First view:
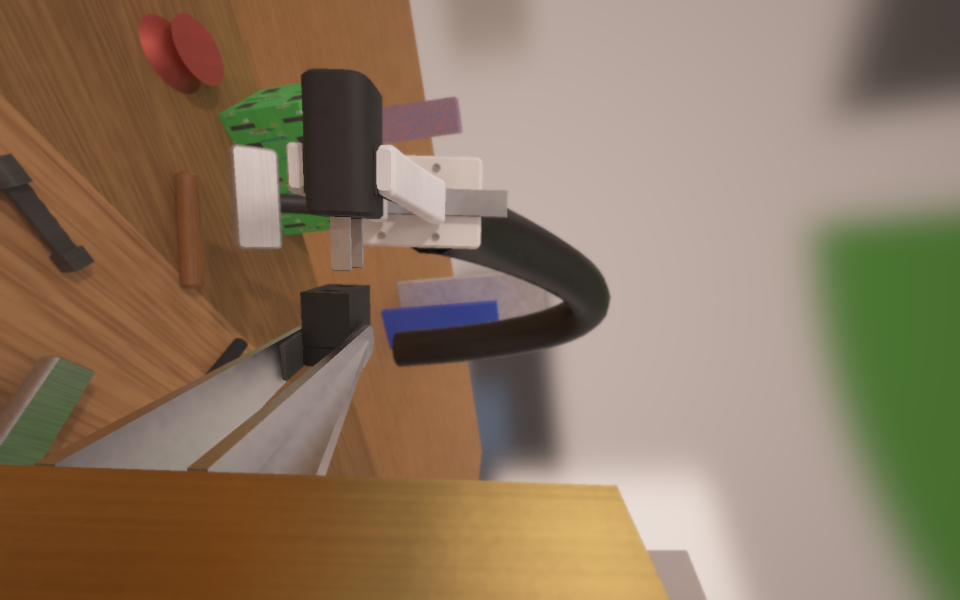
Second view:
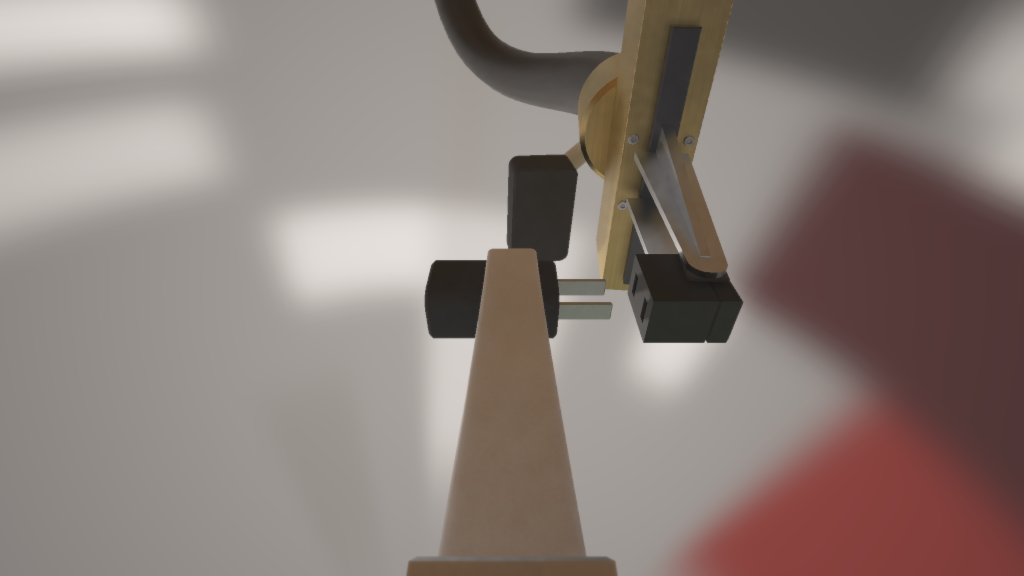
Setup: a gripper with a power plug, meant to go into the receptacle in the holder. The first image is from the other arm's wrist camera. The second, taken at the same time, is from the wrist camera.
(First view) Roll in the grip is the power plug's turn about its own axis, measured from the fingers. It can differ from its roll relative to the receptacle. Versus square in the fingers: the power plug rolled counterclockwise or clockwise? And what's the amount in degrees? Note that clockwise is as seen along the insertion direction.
0°
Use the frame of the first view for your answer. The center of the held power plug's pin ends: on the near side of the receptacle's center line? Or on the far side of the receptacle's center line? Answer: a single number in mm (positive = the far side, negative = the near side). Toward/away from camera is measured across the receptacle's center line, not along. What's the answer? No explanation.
-9
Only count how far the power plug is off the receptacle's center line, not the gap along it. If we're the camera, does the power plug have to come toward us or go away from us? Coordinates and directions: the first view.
away from us
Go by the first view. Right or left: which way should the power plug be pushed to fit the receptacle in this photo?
It should be pushed to the left.
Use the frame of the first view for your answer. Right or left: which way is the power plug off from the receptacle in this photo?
It's off to the right.
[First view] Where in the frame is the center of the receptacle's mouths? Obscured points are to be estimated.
(337, 288)
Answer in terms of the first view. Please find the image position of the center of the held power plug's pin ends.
(348, 269)
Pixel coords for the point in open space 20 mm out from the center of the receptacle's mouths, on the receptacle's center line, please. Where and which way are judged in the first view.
(336, 233)
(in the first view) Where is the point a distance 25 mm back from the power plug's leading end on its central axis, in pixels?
(346, 195)
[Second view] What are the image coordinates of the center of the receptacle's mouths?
(639, 297)
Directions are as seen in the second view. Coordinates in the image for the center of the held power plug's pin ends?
(608, 298)
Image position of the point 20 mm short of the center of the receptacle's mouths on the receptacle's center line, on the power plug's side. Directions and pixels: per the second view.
(576, 297)
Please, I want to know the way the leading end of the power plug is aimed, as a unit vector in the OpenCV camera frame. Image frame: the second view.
[1.00, 0.00, 0.00]
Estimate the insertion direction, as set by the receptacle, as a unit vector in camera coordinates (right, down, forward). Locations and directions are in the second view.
[1.00, 0.00, 0.00]
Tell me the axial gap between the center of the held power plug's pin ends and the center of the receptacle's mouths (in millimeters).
8
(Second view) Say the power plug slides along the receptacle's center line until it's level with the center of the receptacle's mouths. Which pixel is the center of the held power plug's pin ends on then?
(631, 298)
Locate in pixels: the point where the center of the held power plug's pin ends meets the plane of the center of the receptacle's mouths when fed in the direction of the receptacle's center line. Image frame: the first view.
(348, 291)
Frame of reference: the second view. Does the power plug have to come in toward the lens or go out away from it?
in
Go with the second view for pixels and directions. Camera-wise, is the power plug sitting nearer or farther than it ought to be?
farther
